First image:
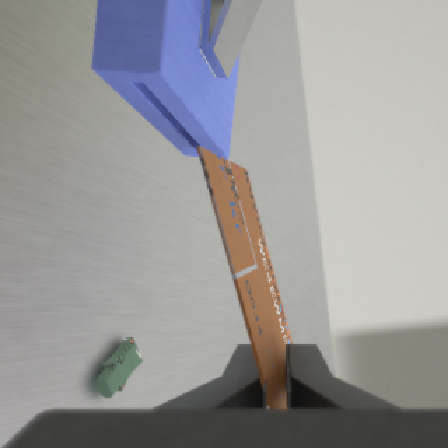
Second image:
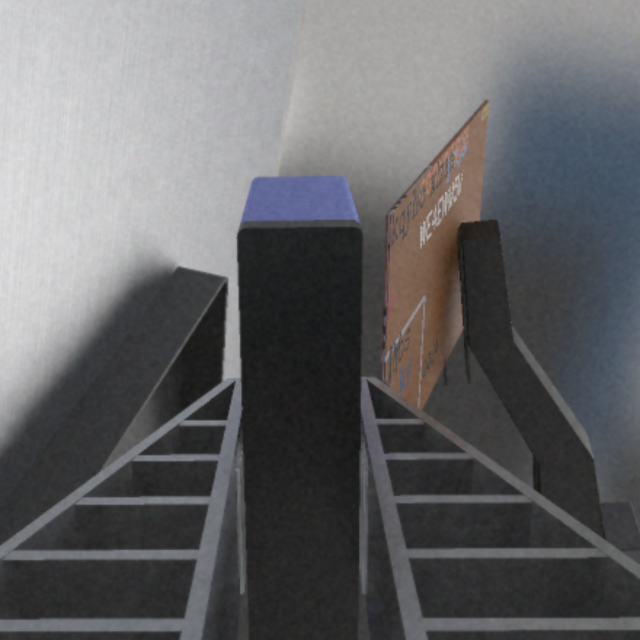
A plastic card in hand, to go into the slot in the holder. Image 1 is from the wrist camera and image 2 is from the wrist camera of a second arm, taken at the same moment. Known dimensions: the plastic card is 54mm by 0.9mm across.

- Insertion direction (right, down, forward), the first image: [0.11, -0.99, -0.06]
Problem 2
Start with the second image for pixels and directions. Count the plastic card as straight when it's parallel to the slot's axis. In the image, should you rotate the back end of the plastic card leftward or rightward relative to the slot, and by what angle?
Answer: Leftward, 21°
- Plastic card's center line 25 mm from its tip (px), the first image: (251, 253)
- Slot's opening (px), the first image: (175, 124)
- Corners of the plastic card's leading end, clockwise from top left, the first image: (198, 147), (202, 146), (245, 168), (243, 169)
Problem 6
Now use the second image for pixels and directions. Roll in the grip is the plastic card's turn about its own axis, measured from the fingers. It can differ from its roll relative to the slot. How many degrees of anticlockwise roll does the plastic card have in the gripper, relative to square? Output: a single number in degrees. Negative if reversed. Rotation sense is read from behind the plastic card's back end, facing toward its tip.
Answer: +8
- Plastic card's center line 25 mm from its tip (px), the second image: (417, 306)
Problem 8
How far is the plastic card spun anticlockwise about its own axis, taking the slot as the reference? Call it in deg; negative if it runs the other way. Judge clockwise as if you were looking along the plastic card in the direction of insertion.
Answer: +2
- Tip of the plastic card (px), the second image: (382, 362)
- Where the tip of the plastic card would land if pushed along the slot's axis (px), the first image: (229, 129)
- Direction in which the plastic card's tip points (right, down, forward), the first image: [-0.25, -0.96, -0.15]
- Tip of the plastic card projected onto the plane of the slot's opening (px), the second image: (386, 377)
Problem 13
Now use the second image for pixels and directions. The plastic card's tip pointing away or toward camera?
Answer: away
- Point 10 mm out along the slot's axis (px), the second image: (300, 360)
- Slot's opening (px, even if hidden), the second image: (301, 380)
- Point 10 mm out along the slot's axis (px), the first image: (171, 163)
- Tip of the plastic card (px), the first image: (226, 159)
